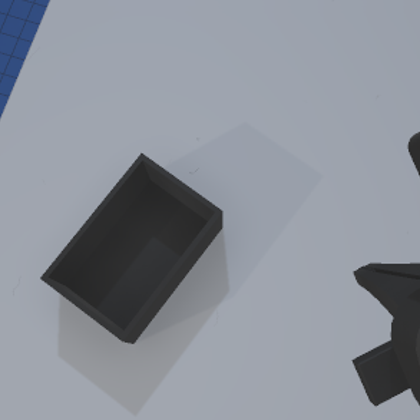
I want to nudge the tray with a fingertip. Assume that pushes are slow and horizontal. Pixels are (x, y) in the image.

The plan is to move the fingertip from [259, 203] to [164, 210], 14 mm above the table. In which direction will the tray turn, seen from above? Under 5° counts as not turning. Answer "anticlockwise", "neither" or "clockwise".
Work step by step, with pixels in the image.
In the image, it goes mostly left.
The center of mass is at [138, 252].
The push's line passes above the center of mass.
Pushing left, above the center of mass, turns it counterclockwise.
Answer: anticlockwise
